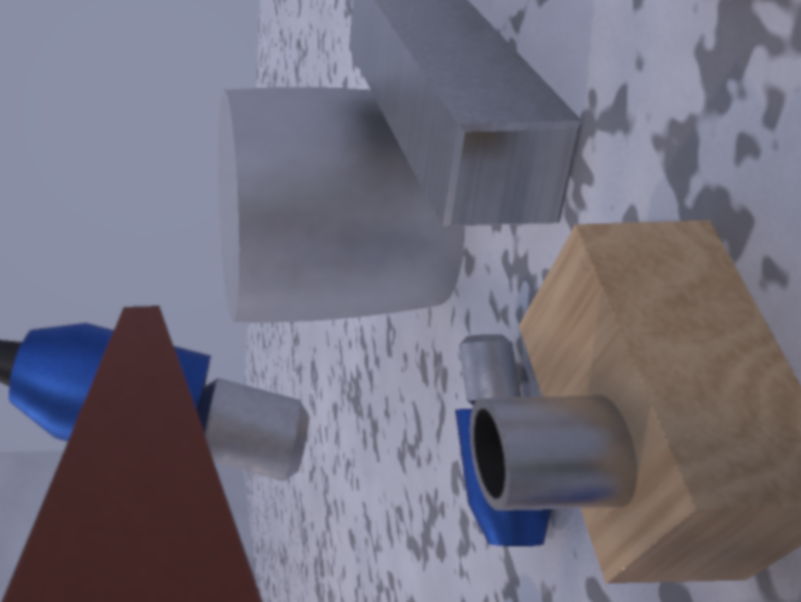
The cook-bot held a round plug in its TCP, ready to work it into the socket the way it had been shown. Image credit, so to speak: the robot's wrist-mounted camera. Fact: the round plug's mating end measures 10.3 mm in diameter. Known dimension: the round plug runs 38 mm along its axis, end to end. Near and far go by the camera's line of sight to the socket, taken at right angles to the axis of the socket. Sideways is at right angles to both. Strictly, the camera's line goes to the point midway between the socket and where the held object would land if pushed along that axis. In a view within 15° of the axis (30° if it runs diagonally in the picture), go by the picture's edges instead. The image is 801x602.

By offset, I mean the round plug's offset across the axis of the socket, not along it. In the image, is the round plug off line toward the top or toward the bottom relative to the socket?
Toward the top
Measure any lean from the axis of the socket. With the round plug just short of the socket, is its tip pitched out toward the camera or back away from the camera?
Out toward the camera
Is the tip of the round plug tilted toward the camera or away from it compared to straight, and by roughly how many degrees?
Toward the camera, 3°
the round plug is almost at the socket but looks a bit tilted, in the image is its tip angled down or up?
its tip is angled down.
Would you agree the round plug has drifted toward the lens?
No
